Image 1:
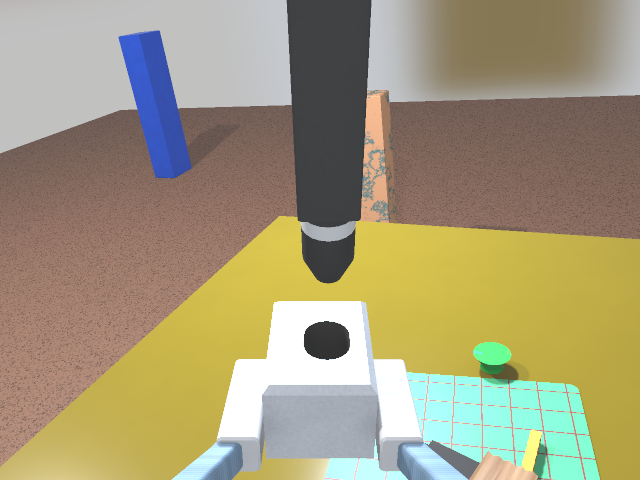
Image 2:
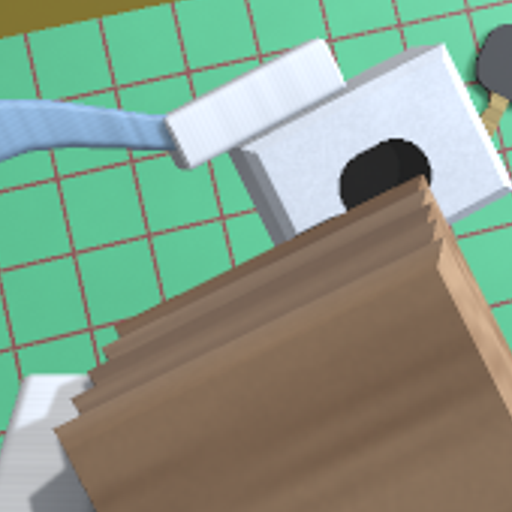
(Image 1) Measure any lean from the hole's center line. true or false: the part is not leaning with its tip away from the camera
false
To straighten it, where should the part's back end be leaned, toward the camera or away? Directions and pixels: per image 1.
It should be leaned away from the camera.
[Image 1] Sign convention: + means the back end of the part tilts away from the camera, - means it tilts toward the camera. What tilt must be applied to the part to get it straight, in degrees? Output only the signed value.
+13
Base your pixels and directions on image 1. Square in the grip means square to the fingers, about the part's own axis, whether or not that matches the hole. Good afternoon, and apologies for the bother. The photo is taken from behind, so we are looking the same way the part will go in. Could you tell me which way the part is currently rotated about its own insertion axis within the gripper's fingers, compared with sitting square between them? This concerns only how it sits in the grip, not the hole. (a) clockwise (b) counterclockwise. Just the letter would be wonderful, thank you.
b
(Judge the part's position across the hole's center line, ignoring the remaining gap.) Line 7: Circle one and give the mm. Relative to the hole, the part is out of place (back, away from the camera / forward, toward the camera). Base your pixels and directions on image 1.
Forward, toward the camera, 16.6 mm
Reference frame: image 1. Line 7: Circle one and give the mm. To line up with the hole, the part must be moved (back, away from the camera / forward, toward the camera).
Back, away from the camera, 16.6 mm
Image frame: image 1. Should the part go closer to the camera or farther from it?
Farther
